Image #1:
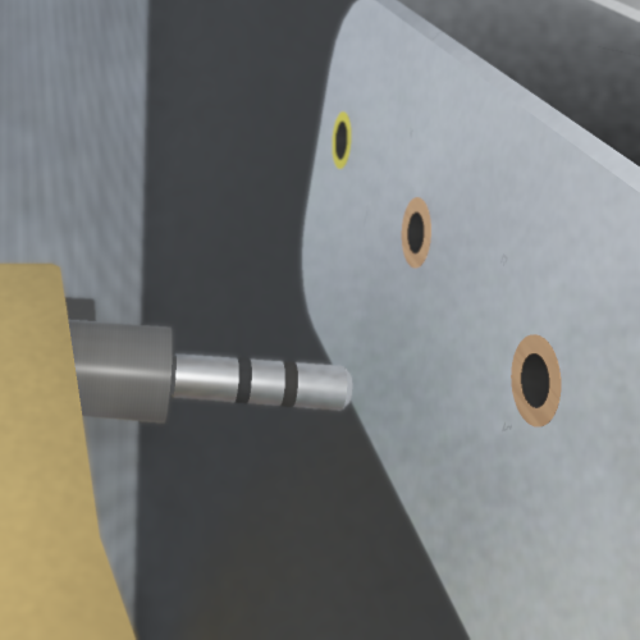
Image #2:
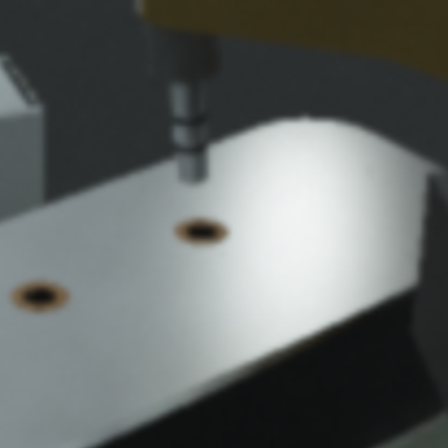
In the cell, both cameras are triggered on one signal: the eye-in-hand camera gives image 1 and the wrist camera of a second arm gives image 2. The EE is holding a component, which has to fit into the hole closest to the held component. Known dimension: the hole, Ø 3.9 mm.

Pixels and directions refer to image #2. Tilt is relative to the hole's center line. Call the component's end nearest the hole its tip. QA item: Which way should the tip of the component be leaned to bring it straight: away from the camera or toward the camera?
The tip should be leaned 4° toward the camera.
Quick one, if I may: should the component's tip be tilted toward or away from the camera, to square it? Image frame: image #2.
Toward
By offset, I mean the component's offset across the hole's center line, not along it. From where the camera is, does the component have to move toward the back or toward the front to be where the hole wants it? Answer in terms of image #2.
back
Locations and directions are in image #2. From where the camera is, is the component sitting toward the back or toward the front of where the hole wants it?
front
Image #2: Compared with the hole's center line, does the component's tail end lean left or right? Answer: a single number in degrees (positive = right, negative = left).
-5
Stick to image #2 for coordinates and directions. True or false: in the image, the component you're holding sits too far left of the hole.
True
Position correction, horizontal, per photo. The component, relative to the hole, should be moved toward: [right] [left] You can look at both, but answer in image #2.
Right
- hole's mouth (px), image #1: (535, 380)
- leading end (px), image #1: (348, 388)
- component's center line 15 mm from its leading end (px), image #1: (154, 374)
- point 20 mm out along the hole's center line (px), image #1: (251, 380)
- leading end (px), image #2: (194, 180)
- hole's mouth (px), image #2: (201, 232)
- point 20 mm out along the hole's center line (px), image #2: (207, 75)
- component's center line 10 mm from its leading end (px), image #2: (188, 100)
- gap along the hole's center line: 11 mm
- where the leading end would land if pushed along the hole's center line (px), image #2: (191, 263)
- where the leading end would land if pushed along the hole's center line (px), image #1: (484, 388)
